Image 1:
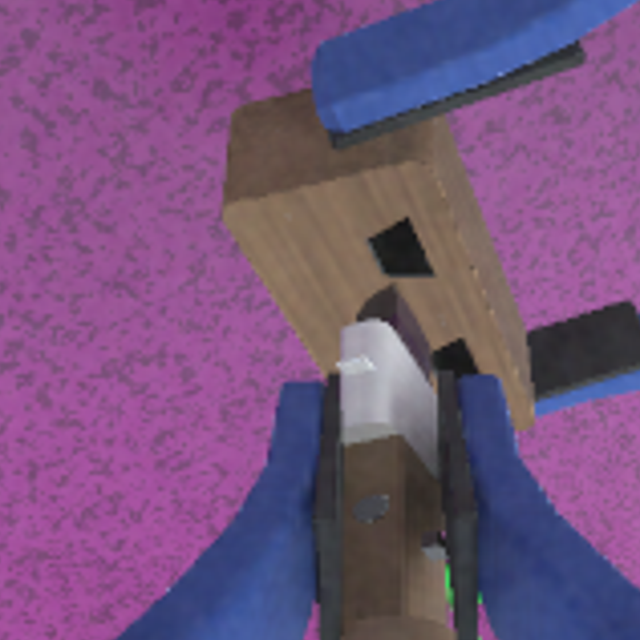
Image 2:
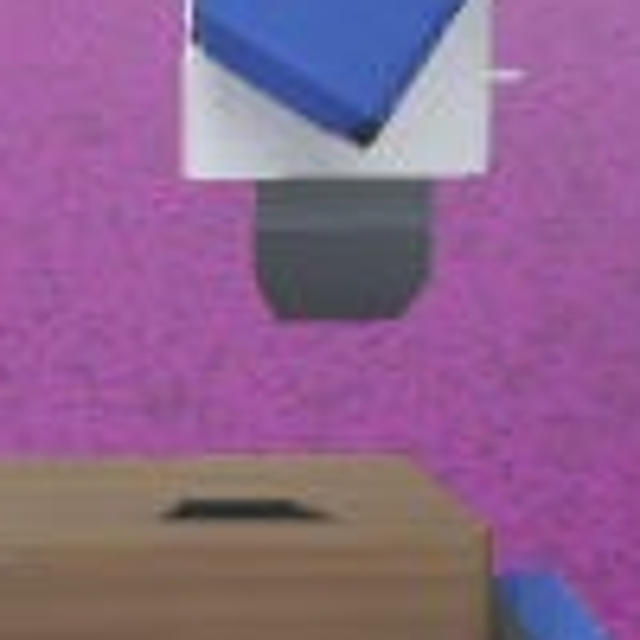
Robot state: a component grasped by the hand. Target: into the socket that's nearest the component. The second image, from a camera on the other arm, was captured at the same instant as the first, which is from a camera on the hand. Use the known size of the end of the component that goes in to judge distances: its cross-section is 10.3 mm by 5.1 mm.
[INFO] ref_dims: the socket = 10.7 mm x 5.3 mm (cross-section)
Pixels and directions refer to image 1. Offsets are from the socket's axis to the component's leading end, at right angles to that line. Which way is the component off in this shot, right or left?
It's off to the left.
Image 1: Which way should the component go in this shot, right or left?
It should go right.
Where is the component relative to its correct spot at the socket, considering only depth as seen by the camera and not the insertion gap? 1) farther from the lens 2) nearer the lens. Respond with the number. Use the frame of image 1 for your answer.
2
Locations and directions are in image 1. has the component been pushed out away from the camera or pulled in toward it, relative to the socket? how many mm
pulled in toward the camera, 5.1 mm
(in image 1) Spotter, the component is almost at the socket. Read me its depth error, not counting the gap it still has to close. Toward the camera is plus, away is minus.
+5.1 mm
